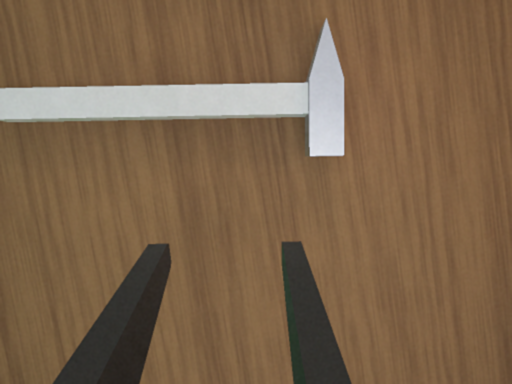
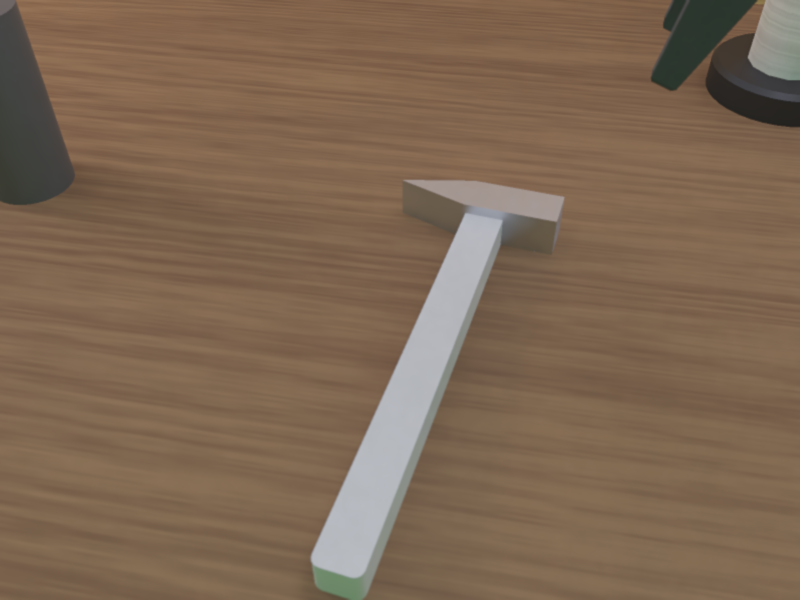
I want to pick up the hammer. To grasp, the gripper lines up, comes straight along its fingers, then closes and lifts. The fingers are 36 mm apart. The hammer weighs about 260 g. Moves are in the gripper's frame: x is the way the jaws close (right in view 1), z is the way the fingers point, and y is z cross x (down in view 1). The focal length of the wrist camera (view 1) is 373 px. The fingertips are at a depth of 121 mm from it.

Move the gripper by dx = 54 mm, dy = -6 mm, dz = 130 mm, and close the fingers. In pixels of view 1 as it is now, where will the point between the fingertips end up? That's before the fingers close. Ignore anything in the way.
(324, 128)

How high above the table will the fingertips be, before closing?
13 mm

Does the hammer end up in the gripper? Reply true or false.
true

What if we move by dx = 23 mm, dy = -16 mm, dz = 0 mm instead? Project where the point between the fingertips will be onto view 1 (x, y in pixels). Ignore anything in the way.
(300, 205)
